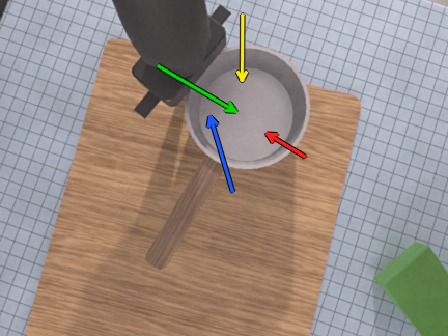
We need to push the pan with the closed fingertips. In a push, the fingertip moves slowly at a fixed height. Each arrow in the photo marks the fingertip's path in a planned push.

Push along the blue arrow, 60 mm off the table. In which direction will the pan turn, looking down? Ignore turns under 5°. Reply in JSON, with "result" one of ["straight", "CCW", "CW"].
{"result": "CW"}
